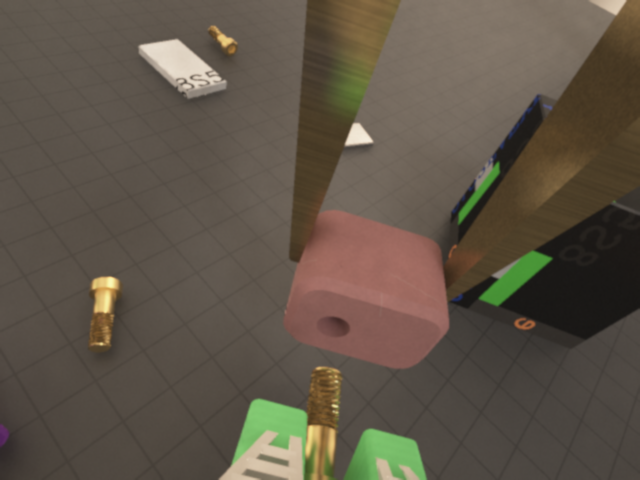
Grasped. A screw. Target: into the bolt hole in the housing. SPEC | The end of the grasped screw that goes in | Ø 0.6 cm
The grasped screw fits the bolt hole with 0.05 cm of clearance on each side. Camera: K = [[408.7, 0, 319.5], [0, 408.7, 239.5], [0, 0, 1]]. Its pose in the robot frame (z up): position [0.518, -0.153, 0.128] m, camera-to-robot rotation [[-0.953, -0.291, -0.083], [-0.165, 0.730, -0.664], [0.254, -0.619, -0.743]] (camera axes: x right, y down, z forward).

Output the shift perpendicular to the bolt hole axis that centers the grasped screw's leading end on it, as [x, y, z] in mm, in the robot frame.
[0.1, 0.0, 0.1]
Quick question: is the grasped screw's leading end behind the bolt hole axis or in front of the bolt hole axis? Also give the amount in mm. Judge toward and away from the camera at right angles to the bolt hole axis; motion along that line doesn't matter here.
Behind, 0.1 mm
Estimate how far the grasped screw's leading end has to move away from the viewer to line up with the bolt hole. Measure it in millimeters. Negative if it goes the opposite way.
-0.1
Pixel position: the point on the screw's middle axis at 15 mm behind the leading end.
(317, 460)
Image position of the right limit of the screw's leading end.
(342, 375)
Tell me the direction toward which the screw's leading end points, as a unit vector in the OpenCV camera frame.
[0.11, -0.74, 0.67]
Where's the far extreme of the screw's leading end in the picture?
(326, 379)
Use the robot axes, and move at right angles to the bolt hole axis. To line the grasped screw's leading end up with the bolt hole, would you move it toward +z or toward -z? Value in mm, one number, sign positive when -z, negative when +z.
-0.1
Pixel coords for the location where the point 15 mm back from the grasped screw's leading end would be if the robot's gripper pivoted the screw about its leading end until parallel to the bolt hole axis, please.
(315, 457)
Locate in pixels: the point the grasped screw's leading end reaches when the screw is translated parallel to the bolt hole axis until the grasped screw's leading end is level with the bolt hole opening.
(333, 327)
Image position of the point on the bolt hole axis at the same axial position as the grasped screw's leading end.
(326, 373)
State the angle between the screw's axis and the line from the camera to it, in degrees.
66°
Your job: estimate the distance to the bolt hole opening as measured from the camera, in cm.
8.7 cm
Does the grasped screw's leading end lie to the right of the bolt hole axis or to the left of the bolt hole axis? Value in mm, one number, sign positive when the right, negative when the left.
+0.1
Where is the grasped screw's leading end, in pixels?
(326, 373)
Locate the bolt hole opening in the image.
(333, 327)
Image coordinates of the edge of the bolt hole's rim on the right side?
(350, 329)
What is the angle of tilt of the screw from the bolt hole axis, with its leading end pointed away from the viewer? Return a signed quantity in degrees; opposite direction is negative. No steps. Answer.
-6
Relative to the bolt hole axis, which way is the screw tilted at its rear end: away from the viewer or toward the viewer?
Away
